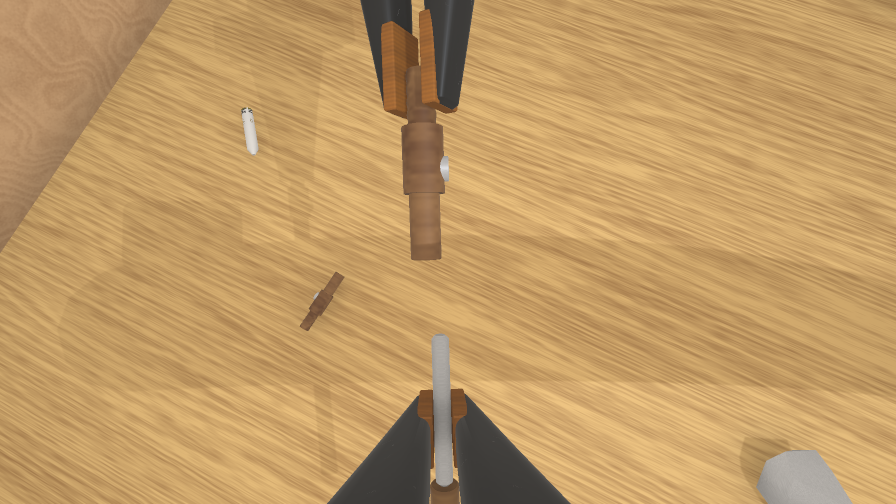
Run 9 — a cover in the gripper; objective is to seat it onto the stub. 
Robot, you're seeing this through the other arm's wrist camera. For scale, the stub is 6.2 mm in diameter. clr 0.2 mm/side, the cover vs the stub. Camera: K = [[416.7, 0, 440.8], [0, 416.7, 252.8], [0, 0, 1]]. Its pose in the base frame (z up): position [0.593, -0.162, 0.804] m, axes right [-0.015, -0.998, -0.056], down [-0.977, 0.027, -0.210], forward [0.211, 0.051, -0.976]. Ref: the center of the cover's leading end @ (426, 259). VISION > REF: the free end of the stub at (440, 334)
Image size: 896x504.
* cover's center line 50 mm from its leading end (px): (421, 112)
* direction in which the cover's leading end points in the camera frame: [0.03, 1.00, 0.06]
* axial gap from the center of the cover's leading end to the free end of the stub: 26.7 mm
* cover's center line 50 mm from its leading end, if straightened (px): (421, 112)
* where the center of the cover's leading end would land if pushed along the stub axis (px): (428, 335)

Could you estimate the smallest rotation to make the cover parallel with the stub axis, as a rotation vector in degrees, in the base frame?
[0, 0, 0]

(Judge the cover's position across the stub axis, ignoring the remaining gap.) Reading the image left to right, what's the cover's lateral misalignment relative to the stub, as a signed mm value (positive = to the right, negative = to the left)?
-3.9 mm

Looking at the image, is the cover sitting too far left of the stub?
Yes

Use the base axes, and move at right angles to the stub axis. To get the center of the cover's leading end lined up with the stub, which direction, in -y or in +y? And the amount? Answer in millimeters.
-y, 3.9 mm

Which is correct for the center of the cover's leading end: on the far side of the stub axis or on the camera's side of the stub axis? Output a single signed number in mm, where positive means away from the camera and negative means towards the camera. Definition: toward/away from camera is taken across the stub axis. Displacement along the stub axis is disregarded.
0.1

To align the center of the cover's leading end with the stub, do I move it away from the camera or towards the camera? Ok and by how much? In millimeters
towards, 0.1 mm
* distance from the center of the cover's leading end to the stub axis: 3.9 mm
